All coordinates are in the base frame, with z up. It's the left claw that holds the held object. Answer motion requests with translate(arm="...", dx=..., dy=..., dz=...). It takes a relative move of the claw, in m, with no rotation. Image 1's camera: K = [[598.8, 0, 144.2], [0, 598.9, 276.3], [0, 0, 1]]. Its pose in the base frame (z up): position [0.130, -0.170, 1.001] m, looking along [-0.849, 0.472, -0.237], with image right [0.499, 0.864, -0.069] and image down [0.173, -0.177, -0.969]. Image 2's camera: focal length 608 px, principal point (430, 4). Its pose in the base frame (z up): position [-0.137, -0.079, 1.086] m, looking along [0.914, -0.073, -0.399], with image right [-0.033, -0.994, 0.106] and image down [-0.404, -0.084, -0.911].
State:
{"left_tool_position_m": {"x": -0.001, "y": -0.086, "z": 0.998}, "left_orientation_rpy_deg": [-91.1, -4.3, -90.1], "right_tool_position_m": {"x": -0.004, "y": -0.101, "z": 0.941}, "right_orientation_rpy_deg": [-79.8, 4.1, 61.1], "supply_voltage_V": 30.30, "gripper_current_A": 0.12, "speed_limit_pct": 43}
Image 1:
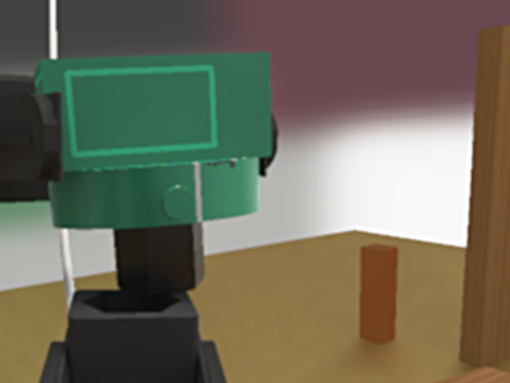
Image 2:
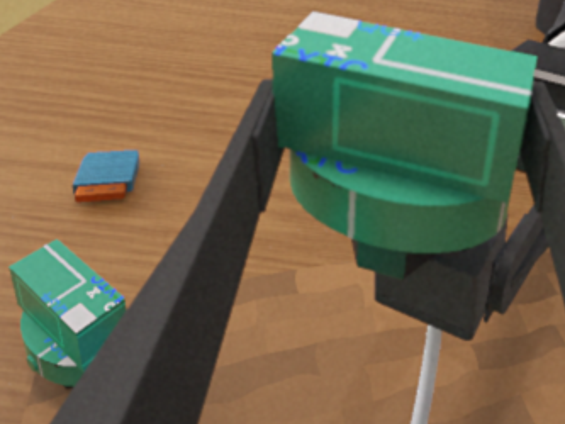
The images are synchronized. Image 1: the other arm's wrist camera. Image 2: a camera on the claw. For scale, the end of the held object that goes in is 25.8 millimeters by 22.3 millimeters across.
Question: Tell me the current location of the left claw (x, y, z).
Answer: {"x": -0.001, "y": -0.086, "z": 0.998}
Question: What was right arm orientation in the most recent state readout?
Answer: [-79.8, 4.1, 61.1]
